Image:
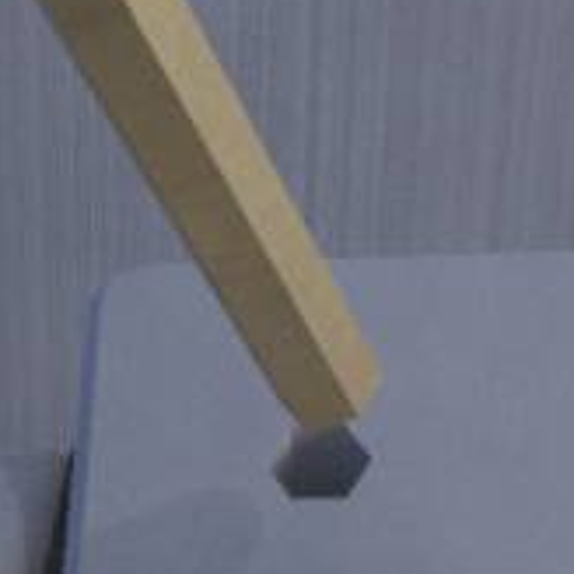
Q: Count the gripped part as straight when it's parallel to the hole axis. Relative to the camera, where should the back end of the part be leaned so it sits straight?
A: Toward the camera
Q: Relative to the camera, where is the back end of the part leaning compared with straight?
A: Away from the camera
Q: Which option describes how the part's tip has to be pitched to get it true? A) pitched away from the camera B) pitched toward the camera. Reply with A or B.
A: A
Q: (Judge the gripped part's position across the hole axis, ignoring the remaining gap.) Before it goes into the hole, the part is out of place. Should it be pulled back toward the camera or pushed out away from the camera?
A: Pushed out
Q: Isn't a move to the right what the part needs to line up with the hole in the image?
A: No
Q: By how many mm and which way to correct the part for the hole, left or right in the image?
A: 1 mm left
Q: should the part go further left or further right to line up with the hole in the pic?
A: further left
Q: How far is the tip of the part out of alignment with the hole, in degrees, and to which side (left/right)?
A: 20 degrees, right
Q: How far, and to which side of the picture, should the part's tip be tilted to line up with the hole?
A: 20° to the left
